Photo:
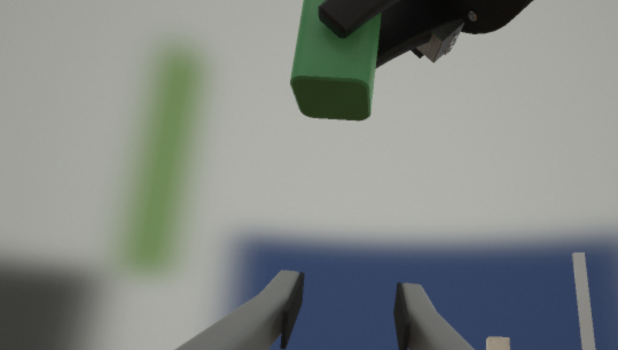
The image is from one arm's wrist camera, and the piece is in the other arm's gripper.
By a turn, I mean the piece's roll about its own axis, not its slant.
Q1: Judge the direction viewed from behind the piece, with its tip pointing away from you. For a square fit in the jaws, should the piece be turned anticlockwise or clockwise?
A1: anticlockwise
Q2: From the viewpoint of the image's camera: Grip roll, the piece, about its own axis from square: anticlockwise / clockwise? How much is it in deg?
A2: anticlockwise, 9°
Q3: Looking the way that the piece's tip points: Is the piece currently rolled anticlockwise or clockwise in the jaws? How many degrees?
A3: clockwise, 9°
